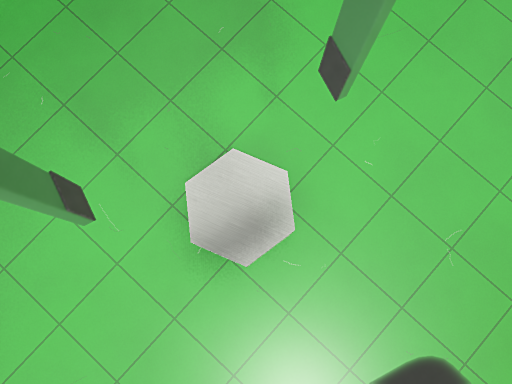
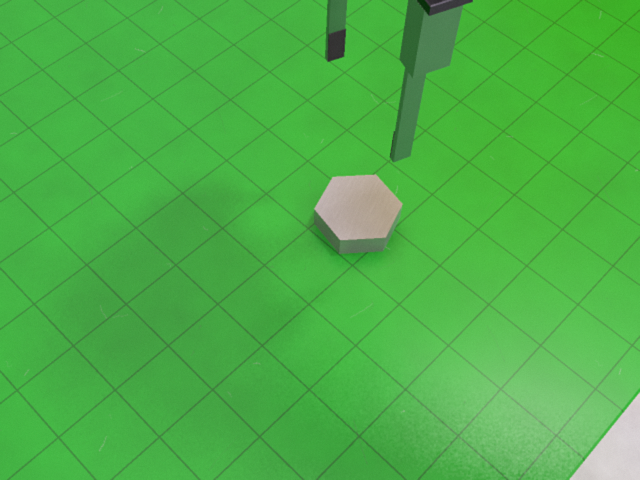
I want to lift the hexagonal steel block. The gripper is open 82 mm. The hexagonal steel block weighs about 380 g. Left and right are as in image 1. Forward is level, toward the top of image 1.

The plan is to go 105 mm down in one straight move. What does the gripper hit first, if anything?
Nothing
